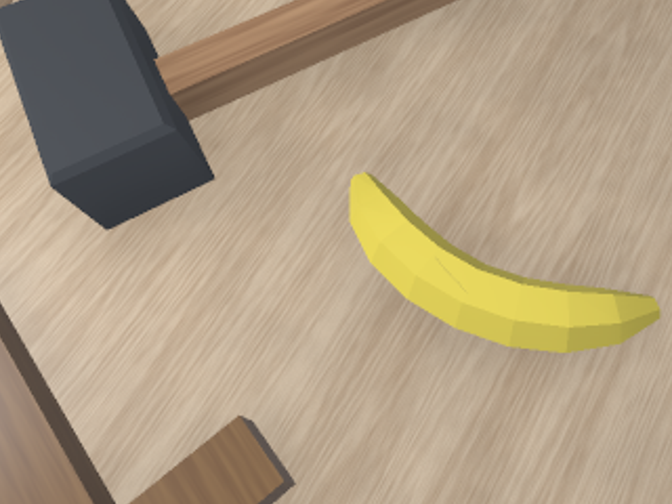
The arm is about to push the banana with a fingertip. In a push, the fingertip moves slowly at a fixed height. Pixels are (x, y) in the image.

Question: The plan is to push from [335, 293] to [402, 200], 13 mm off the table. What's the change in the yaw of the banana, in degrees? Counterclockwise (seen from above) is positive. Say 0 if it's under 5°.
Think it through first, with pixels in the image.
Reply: In the image, it goes mostly up.
The center of mass is at [478, 280].
The push's line passes left of the center of mass.
Pushing up, left of the center of mass, turns it clockwise.
Answer: -27
